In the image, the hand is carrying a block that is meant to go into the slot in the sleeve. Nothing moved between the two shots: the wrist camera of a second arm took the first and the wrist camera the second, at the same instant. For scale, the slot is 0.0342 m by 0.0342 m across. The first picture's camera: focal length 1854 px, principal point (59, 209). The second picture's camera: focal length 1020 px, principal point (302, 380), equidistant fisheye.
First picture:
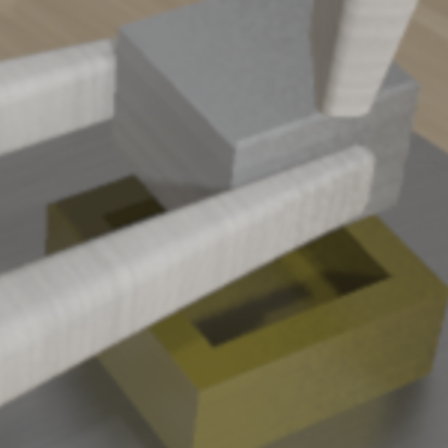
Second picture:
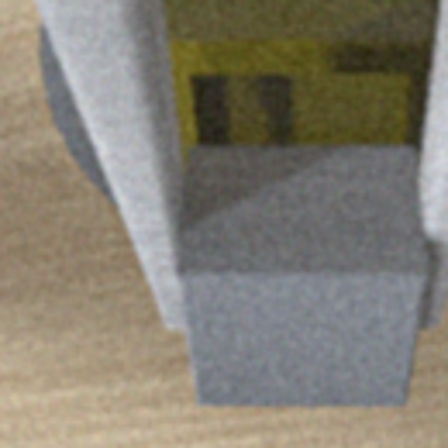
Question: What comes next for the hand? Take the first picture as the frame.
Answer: It's lined up and straight, so slide it straight in.
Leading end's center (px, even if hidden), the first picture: (251, 179)
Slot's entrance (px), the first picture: (244, 245)
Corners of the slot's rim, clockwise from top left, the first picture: (101, 215), (273, 154), (392, 276), (212, 348)
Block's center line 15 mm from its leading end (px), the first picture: (261, 104)
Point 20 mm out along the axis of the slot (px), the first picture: (256, 151)
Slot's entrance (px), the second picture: (302, 152)
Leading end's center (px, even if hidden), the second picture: (302, 216)
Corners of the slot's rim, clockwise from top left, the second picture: (189, 74), (414, 74), (398, 221), (205, 221)
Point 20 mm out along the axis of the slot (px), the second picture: (302, 245)
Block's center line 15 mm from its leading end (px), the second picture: (302, 294)
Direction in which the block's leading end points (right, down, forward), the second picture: [0.00, -0.84, 0.54]
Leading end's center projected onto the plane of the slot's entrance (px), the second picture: (302, 151)
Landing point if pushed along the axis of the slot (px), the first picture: (242, 246)
